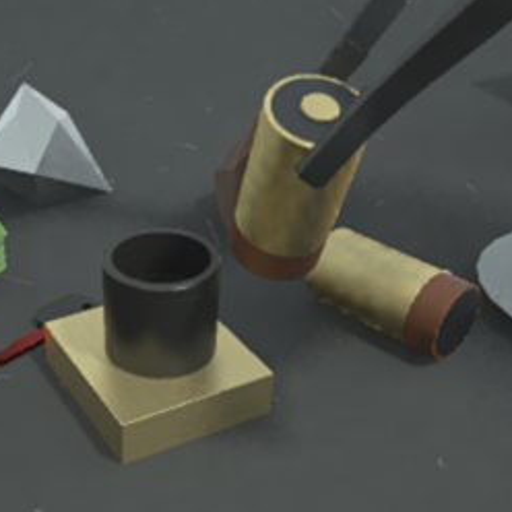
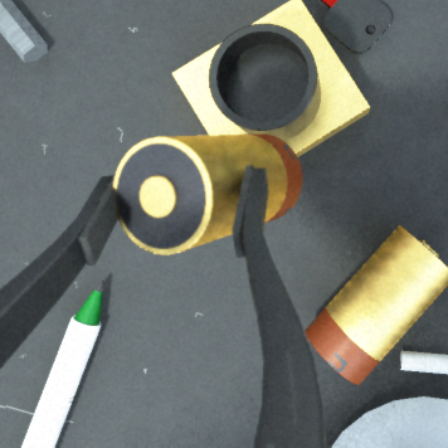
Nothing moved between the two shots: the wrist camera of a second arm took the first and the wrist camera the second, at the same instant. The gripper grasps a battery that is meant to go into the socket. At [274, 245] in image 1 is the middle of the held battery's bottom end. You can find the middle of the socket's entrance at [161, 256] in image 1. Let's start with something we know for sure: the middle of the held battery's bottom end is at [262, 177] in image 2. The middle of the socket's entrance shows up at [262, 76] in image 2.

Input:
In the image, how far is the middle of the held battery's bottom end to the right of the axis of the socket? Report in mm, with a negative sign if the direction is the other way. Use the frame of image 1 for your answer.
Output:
31.5
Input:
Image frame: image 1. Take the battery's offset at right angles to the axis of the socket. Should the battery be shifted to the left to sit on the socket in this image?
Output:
Yes
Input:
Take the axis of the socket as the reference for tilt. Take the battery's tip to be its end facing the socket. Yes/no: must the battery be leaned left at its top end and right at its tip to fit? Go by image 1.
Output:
yes
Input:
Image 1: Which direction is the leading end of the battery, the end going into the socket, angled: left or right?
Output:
left
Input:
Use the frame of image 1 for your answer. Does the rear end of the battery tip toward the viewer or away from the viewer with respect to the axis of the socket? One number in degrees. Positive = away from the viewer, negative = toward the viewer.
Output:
-18.9
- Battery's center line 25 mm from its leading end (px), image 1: [294, 183]
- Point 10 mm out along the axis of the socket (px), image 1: [161, 226]
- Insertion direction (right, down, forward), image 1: [0.02, 0.82, 0.57]
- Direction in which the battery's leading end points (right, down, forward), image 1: [-0.07, 0.58, 0.81]
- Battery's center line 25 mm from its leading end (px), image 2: [219, 185]
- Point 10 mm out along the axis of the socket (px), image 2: [257, 68]
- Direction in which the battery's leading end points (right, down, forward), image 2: [0.35, -0.02, 0.94]
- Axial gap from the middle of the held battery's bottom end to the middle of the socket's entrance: 4.4 mm
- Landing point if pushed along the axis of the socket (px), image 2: [264, 178]
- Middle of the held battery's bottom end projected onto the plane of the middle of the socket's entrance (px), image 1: [273, 258]
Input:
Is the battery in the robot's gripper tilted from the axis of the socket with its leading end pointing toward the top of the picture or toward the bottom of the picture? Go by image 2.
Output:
Up
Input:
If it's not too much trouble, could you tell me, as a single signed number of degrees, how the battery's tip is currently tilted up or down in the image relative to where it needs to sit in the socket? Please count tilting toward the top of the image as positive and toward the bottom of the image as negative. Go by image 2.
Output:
+7.1°
